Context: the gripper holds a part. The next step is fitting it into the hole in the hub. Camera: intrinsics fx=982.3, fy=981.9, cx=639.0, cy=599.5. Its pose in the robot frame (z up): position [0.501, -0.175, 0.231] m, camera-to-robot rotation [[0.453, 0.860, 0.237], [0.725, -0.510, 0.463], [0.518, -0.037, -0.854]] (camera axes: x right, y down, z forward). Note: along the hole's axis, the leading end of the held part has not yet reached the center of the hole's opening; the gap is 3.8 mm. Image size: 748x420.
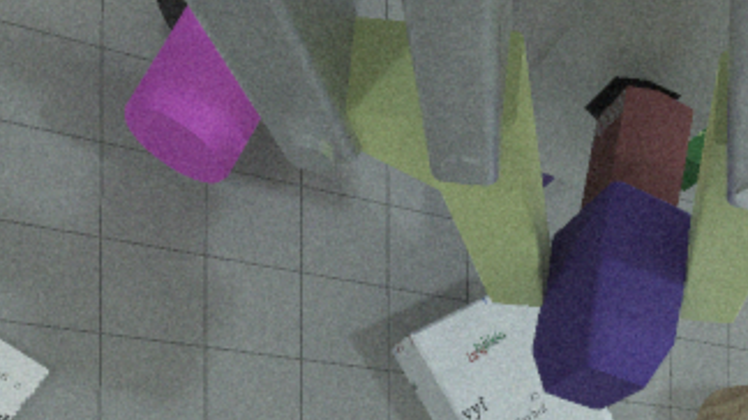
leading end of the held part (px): [641, 116]
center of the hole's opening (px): [628, 105]
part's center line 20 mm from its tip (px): [617, 249]
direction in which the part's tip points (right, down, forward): [0.16, -0.98, 0.14]
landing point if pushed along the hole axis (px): [643, 90]
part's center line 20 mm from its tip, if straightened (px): [630, 255]
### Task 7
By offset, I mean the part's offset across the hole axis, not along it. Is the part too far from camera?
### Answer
No
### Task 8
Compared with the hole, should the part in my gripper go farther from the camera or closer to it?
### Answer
It should go farther from the camera.
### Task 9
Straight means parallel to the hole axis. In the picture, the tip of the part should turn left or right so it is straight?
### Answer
left
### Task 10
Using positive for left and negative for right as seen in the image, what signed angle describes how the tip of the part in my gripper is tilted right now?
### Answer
-5°
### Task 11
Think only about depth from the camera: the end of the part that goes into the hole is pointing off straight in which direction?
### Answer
Away from the camera
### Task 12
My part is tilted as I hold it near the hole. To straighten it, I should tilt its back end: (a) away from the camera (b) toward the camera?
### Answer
a
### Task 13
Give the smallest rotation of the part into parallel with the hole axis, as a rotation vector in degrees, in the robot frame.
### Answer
[0, 0, 6]
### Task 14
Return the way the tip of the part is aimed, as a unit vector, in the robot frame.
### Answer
[-0.73, 0.68, 0.00]
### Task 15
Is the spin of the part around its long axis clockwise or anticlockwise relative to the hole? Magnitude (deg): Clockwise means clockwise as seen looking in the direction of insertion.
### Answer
2° anticlockwise
